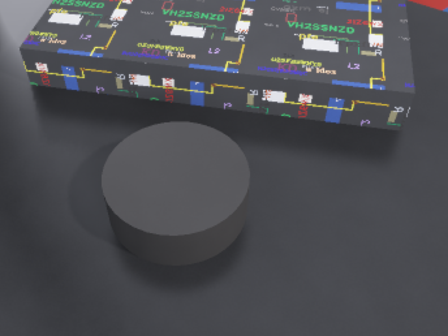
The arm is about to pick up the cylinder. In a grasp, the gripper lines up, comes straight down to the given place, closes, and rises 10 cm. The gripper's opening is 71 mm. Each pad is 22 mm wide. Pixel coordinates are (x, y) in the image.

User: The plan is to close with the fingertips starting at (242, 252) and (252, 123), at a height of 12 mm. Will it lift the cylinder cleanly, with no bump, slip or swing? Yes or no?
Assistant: No
